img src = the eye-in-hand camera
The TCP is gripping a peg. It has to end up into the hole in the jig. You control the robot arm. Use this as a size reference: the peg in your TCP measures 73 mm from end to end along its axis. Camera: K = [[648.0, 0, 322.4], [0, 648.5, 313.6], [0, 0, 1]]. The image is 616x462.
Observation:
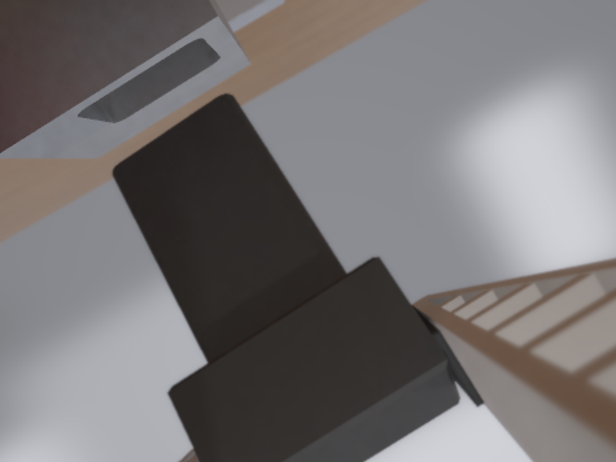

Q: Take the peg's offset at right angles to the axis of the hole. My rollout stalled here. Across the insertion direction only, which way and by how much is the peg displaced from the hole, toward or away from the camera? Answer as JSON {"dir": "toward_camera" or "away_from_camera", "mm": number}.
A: {"dir": "toward_camera", "mm": 5.4}
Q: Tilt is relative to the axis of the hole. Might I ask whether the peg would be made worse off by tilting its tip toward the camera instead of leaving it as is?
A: No
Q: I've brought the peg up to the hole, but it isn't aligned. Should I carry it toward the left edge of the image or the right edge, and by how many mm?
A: The right edge, 0.9 mm
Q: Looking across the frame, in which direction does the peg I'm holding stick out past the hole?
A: To the left.
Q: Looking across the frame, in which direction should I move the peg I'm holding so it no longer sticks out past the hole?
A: To the right.
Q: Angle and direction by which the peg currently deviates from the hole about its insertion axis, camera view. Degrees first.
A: 2° clockwise
